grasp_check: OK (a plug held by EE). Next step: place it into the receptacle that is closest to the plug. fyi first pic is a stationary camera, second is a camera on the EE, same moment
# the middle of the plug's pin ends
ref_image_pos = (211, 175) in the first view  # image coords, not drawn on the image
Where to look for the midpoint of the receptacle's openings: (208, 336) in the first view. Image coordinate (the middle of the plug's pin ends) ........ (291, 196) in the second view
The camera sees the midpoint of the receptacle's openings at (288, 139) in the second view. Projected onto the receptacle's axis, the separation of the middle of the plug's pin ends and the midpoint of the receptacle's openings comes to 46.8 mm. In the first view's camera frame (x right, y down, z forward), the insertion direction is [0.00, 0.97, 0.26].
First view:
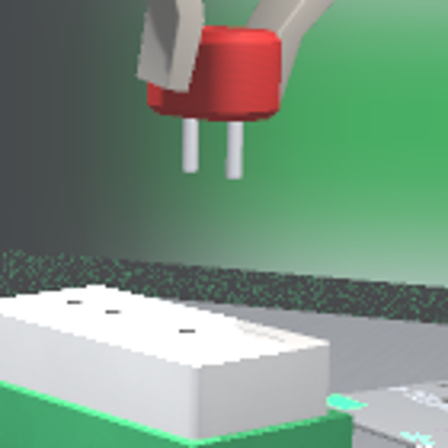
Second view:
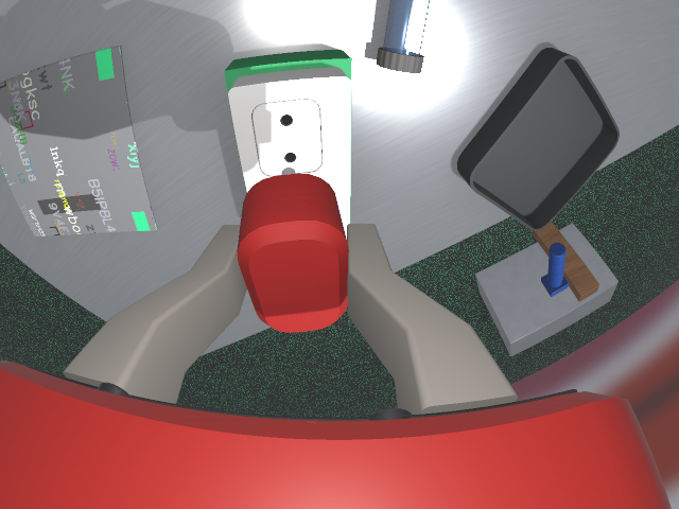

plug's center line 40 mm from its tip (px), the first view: (214, 31)
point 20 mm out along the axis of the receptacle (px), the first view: (210, 268)
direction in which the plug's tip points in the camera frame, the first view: [0.00, 0.97, 0.25]
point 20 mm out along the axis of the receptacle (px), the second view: (289, 159)
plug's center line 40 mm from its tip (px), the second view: (298, 291)
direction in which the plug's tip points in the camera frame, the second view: [-0.15, -0.70, 0.69]
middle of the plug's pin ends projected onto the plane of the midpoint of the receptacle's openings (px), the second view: (288, 139)
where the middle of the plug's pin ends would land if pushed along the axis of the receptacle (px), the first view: (208, 336)
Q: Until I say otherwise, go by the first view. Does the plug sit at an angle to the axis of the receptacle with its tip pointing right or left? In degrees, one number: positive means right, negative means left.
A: 0
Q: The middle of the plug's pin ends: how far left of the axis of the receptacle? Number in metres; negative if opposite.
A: 0.000
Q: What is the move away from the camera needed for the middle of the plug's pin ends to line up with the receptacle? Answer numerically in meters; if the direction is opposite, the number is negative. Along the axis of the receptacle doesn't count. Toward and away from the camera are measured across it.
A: 0.000
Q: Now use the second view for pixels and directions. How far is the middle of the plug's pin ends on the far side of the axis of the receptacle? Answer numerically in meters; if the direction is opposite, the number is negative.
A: 0.000
